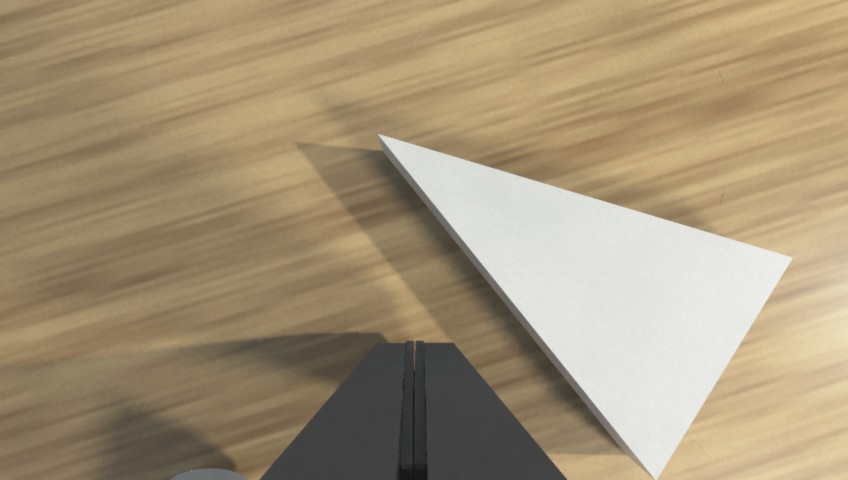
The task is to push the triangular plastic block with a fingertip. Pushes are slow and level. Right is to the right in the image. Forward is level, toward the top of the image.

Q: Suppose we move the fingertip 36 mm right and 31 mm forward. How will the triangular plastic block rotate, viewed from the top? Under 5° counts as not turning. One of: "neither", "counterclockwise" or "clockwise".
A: clockwise
